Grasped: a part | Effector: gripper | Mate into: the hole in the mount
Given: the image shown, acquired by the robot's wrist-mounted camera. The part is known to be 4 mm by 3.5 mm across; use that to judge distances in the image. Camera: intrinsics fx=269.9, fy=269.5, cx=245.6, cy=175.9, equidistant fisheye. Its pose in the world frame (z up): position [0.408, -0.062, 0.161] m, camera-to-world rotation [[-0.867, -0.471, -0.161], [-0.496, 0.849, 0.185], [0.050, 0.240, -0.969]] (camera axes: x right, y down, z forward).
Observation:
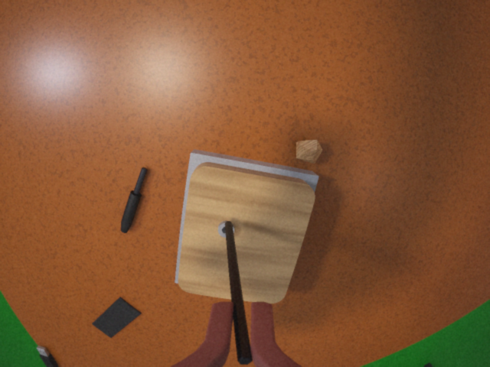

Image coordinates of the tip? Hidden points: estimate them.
(228, 223)
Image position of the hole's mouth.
(226, 230)
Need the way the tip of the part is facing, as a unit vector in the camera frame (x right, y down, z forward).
[-0.11, -0.28, 0.95]
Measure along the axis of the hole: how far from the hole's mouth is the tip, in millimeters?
6 mm
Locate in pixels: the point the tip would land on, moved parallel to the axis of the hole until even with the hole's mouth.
(228, 219)
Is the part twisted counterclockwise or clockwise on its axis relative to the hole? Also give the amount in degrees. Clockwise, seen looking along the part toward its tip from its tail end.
Hard to tell from this view: somewhere between 14 degrees clockwise and 22 degrees counterclockwise. I'd look again from closer, or from another side.
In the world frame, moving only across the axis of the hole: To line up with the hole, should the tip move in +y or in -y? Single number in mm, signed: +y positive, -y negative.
6
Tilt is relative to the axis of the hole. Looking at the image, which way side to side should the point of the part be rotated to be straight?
Right
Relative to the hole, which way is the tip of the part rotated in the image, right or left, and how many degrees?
Left, 3 degrees
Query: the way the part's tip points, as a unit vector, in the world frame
[0.07, -0.01, -1.00]
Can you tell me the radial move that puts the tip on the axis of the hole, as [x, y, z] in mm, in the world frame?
[-1.8, 6.3, 0.0]
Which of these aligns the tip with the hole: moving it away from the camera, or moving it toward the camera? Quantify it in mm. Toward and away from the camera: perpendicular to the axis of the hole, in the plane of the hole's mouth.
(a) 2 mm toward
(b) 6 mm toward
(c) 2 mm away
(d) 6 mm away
d
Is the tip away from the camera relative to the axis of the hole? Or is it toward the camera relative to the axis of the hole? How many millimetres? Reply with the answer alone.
Toward, 6 mm
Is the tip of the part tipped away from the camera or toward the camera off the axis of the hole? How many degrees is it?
Toward, 2 degrees
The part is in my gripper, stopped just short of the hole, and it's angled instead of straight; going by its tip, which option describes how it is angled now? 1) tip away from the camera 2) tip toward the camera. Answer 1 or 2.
2
